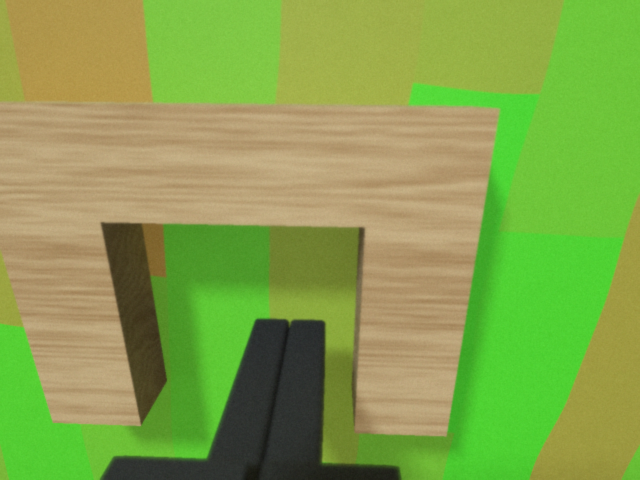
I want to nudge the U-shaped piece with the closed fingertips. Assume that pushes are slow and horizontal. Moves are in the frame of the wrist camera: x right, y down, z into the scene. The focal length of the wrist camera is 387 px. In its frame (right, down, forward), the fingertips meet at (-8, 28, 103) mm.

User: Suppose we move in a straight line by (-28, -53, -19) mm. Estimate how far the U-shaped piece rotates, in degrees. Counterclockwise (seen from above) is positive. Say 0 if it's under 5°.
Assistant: 0

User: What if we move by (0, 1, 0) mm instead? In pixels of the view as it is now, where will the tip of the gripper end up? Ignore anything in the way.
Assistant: (290, 350)

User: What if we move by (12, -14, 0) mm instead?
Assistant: (336, 294)
